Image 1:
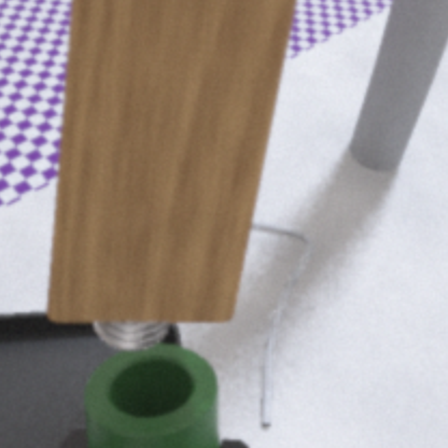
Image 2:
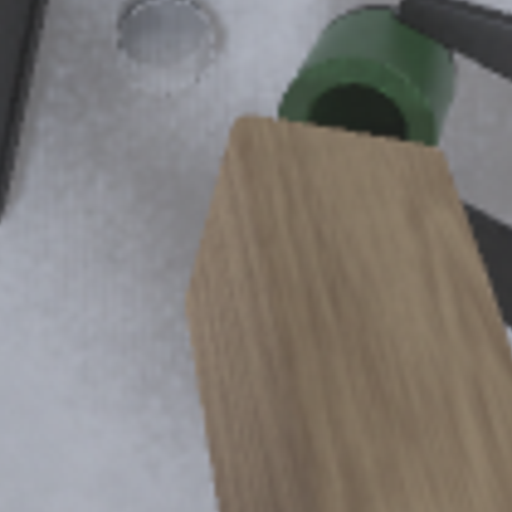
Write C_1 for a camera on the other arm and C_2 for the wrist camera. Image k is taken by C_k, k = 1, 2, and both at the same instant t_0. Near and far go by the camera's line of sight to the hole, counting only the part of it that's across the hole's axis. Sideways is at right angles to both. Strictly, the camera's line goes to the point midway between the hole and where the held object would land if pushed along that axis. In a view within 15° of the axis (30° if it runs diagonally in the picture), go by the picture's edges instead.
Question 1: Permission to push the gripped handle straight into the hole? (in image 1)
No. Swing the gripped handle's tail end 8° left and 19° away from the camera, pivoting on its tip. Shift the gripped handle 0.31 cm right and 0.56 cm towards the camera. Then push it straight in.
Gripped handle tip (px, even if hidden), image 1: [132, 319]
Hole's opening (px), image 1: [151, 384]
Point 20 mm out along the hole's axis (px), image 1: [146, 298]
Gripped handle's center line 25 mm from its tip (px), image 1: [143, 233]
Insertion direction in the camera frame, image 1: [0.01, 0.95, 0.31]
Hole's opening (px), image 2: [356, 132]
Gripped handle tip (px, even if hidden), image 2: [301, 172]
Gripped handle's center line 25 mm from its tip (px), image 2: [320, 246]
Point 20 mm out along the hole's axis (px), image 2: [328, 191]
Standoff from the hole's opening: 1.18 cm
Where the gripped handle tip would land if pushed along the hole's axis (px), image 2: [319, 138]
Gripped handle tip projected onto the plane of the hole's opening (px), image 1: [135, 368]
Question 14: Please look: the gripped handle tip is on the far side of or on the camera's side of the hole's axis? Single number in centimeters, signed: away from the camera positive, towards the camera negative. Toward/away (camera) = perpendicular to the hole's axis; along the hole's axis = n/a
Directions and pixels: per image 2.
0.40
